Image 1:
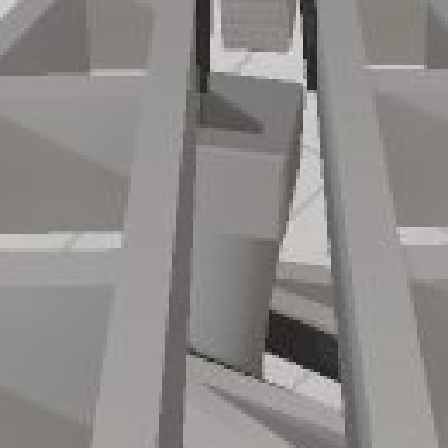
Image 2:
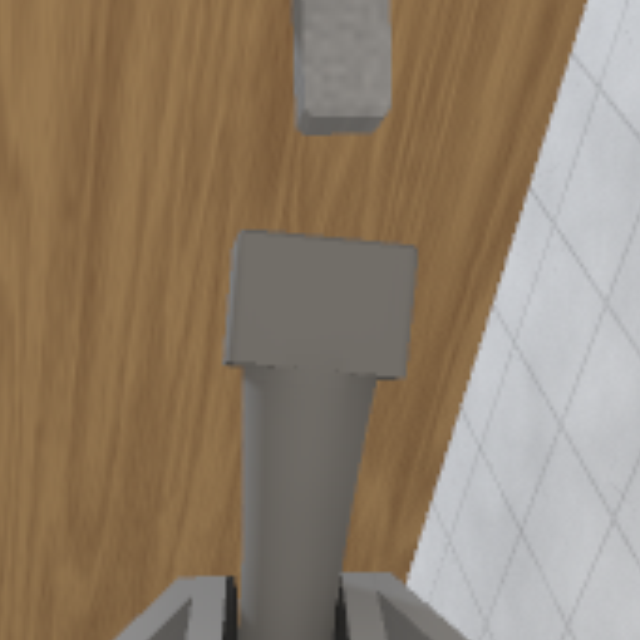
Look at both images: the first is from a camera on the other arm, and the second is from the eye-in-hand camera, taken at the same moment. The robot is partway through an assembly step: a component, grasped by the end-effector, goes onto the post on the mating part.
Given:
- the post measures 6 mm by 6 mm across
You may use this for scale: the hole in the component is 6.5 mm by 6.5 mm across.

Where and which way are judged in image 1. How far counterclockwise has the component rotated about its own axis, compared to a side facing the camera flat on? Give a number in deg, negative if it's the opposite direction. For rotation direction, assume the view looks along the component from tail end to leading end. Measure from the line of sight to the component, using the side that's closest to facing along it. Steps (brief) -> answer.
Across its leading end, its midline runs from (165, 101) to (298, 118)
Square to the camera, that would run from (163, 106) to (299, 112)
So it's rolled about 8° counterclockwise
=> 8

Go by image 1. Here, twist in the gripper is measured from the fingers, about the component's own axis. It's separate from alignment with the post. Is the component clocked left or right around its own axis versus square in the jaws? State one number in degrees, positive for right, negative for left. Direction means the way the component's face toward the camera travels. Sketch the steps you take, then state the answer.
Across its leading end, its midline runs from (165, 101) to (298, 118)
Square in the fingers, that would run from (166, 98) to (298, 121)
So it's rolled about 4° right
=> 4

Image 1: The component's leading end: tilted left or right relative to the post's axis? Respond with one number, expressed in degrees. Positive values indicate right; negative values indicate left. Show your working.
Leading end at (231, 109)
20 mm back along its center line: (223, 279)
If it were straight, that would be at (239, 264)
The difference has a component of 16.3 px left
At about 10.02 px/mm, that's 16.3 / 10.02 = 1.6 mm
Its tail end leans asin(1.6 / 20) = 5° that way, so its leading end points right
=> 5

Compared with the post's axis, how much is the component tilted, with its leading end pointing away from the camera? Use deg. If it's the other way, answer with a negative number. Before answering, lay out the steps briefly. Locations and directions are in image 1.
Leading end at (231, 109)
20 mm back along its center line: (223, 279)
If it were straight, that would be at (239, 264)
The difference has a component of 15.4 px closer to the camera
At about 7.65 px/mm, that's 15.4 / 7.65 = 2.0 mm
Its tail end leans asin(2.0 / 20) = 6° that way, so its leading end points farther from the camera
=> 6

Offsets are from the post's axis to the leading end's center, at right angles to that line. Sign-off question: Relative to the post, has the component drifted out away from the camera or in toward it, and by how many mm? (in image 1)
In toward the camera, 0.9 mm

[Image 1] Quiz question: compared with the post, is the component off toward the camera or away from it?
Toward it
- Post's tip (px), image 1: (260, 34)
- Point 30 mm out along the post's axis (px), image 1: (269, 271)
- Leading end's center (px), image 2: (321, 245)
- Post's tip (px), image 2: (342, 126)
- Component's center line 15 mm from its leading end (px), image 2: (302, 452)
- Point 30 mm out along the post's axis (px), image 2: (352, 551)
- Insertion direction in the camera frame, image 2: [-0.03, -1.00, -0.08]
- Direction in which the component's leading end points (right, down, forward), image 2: [0.09, -0.99, -0.14]
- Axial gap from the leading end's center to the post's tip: 7.8 mm
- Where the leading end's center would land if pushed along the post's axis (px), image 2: (318, 135)
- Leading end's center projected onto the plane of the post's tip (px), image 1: (227, 42)

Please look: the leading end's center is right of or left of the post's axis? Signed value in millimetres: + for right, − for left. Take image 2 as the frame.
-1.7

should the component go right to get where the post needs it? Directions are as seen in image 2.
yes

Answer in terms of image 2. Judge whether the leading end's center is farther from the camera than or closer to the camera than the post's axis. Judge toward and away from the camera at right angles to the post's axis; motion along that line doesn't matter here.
Farther
